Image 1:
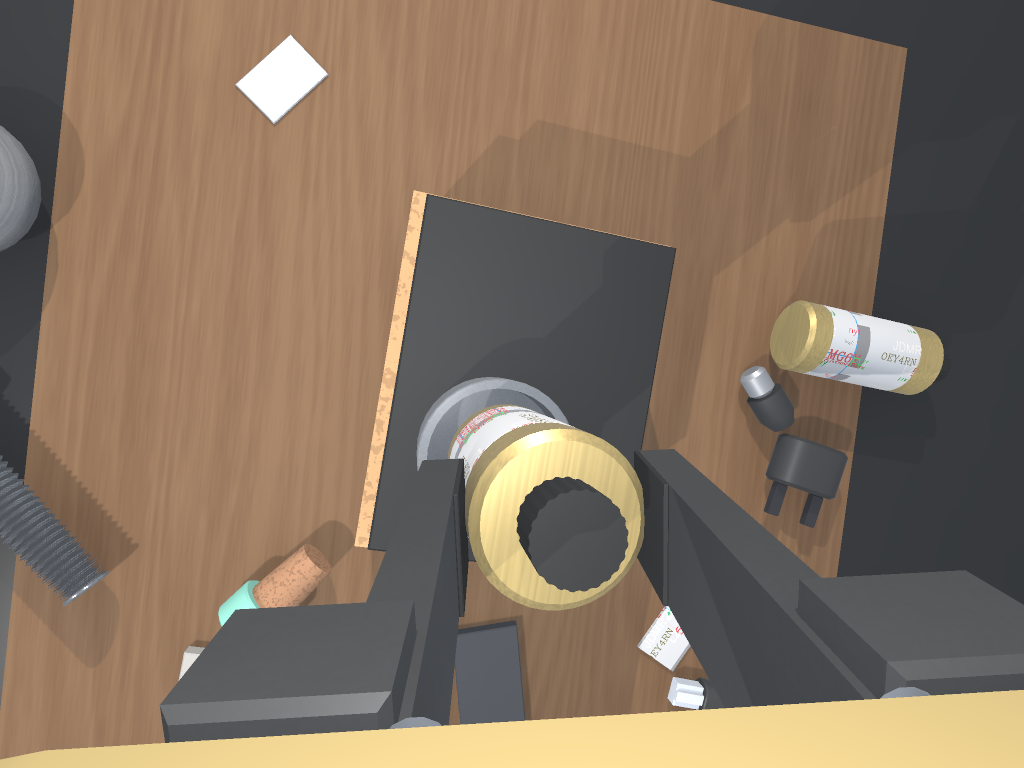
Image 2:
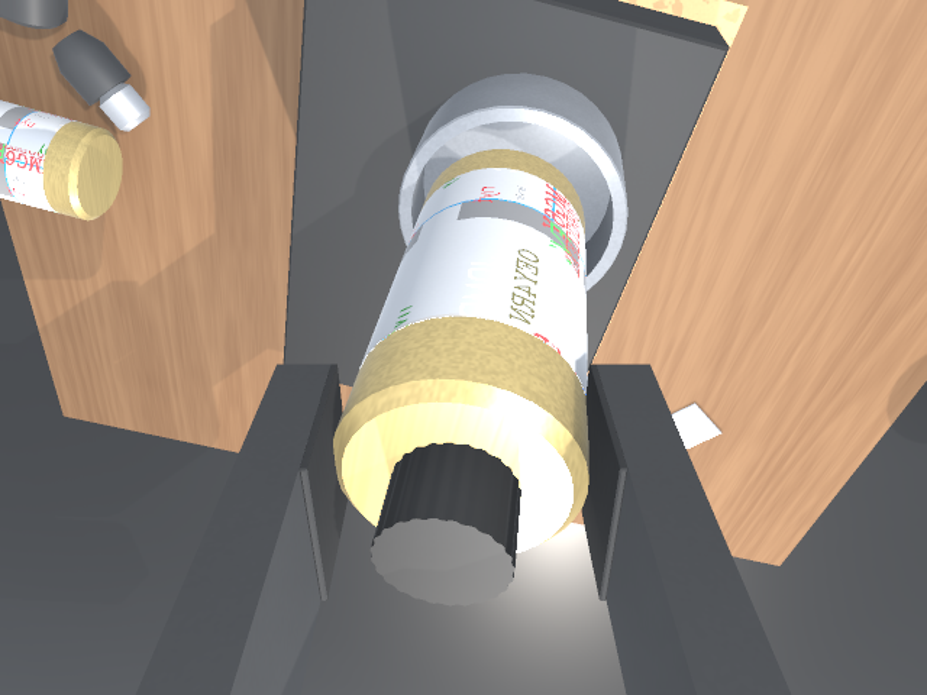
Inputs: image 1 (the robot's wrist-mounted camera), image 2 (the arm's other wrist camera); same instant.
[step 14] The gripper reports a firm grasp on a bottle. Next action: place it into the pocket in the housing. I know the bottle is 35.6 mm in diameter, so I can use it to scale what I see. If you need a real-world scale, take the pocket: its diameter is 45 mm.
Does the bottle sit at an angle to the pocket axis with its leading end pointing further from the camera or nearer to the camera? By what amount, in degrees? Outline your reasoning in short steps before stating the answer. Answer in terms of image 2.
Leading end at x=503, y=222
50 mm back along its center line: x=477, y=366
If it were straight, that would be at x=478, y=364
The difference has a component of 1.5 px further from the camera
At about 4.66 px/mm, that's 1.5 / 4.66 = 0.3 mm
Its tail end leans asin(0.3 / 50) = 0° that way
Answer: 0°
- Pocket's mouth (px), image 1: x=498, y=459
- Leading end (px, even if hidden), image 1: x=503, y=460
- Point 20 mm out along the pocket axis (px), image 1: x=508, y=470
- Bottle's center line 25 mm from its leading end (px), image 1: x=517, y=474
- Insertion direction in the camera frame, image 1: [-0.17, -0.04, 0.98]
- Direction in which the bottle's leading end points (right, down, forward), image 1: [-0.17, -0.04, 0.98]
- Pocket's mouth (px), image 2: x=510, y=221
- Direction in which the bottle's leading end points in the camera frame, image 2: [0.13, -0.61, 0.78]
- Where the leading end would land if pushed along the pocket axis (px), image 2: x=503, y=220
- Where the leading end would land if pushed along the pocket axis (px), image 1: x=503, y=459
